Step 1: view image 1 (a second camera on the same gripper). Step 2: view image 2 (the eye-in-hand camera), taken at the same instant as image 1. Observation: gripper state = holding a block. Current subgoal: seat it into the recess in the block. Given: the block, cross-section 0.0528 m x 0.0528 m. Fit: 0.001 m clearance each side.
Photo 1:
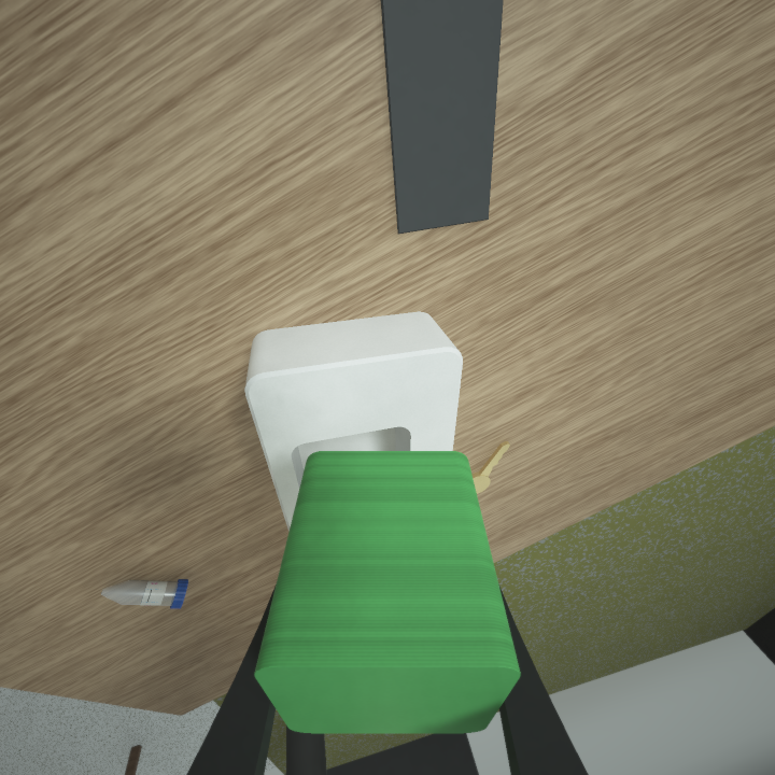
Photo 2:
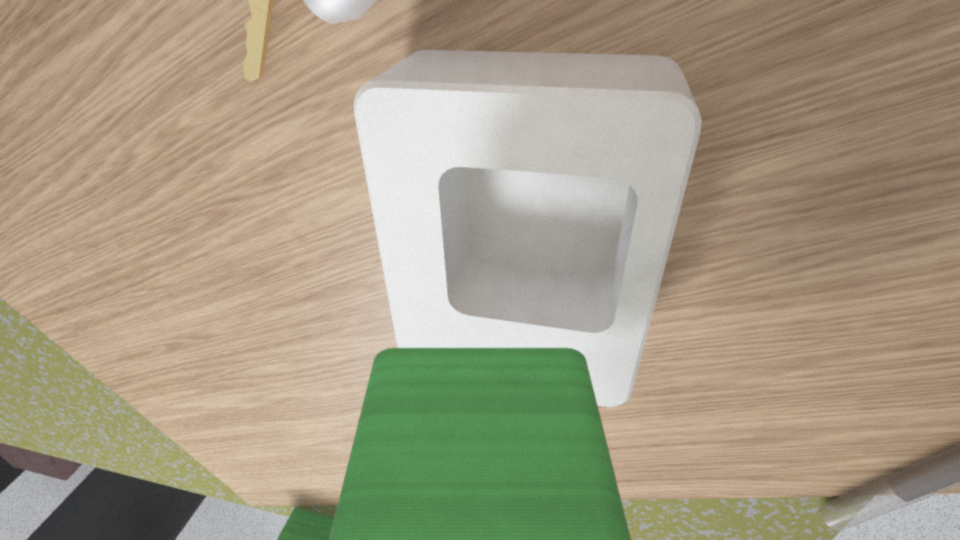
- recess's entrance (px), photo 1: (356, 476)
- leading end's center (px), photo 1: (387, 502)
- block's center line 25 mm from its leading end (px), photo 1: (387, 572)
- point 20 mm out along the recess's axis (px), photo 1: (363, 510)
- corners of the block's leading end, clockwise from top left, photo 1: (303, 450), (471, 450), (453, 543), (321, 543)
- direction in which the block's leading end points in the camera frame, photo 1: [0.00, -0.59, 0.81]
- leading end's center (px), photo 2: (479, 415)
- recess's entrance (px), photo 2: (530, 257)
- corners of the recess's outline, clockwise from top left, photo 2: (436, 164), (642, 180), (611, 335), (448, 312)
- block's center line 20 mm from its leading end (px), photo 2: (479, 486)
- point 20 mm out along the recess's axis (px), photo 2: (519, 299)
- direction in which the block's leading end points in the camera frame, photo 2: [0.00, -0.59, 0.81]
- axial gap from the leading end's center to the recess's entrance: 38.5 mm
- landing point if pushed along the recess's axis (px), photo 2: (506, 321)
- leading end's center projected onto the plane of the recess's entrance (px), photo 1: (367, 431)
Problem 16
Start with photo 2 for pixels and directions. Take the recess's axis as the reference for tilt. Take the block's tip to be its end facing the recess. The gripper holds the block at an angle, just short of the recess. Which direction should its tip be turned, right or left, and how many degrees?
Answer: Right, 13 degrees
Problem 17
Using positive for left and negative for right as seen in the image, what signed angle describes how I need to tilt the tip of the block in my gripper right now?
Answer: -13°
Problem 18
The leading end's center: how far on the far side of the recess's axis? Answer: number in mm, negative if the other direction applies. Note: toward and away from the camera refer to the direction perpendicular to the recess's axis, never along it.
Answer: 28.4
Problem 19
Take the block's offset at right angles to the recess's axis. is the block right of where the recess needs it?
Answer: no
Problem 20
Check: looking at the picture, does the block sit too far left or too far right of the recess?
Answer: Too far left
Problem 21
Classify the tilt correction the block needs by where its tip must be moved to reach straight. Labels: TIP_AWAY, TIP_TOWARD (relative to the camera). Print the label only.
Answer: TIP_TOWARD
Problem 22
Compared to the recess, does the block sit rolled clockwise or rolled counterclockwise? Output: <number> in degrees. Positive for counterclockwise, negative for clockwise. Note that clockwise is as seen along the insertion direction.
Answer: -1
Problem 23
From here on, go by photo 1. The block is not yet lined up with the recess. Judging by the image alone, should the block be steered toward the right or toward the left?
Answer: Toward the left
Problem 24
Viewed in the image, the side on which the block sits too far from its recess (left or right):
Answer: Right
